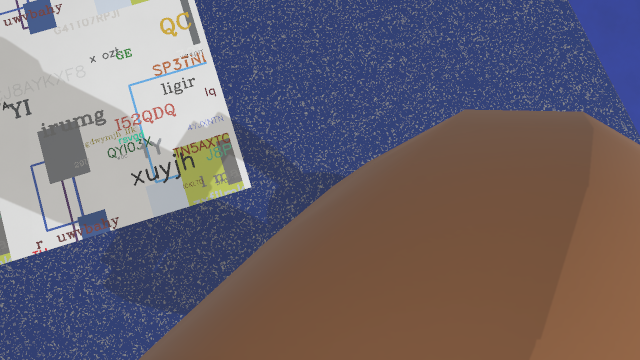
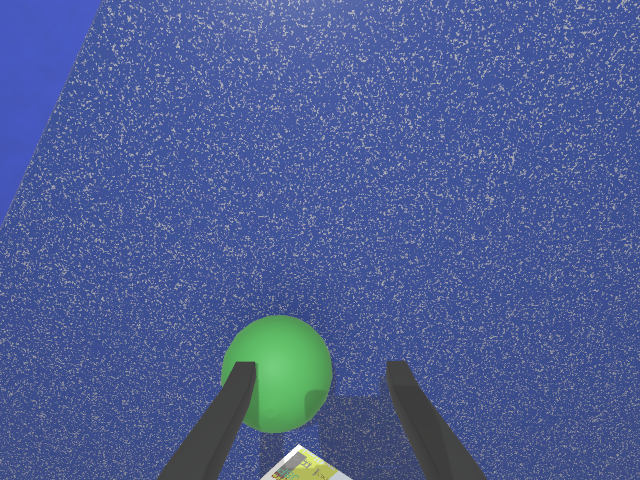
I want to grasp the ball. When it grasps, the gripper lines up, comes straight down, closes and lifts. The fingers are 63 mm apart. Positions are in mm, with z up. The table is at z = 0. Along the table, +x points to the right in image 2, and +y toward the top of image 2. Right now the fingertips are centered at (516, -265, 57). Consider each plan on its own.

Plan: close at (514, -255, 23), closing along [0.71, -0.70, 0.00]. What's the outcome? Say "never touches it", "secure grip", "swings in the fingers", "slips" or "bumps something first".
never touches it

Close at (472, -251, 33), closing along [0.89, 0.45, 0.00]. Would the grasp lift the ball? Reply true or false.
false
